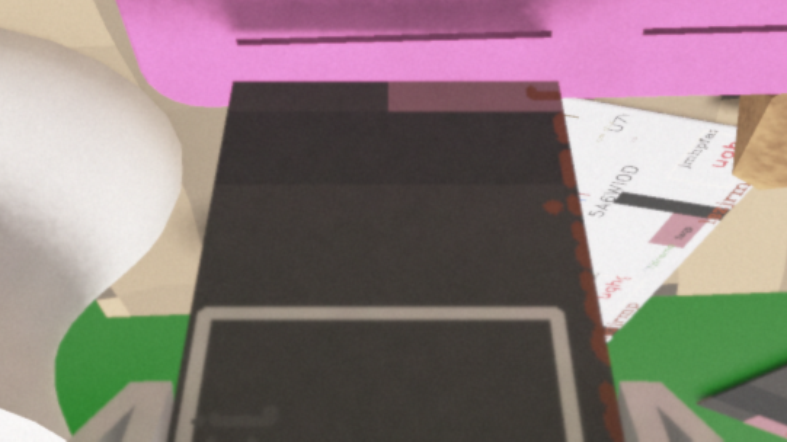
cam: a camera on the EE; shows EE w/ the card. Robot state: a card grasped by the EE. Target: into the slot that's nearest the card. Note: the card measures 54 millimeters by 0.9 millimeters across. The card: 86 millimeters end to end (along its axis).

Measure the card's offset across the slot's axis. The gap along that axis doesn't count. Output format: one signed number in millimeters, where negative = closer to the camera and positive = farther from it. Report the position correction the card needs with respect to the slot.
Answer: 1.4

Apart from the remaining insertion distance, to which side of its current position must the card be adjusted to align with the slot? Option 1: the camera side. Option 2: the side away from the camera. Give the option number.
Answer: 2

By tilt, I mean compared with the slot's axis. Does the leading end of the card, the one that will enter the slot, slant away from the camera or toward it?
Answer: away

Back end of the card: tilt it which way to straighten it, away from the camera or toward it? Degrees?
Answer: Away from the camera, 10°

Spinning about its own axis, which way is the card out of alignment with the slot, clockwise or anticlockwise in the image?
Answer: It's out clockwise.

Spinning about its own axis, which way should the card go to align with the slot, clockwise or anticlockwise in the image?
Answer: It should go anticlockwise.
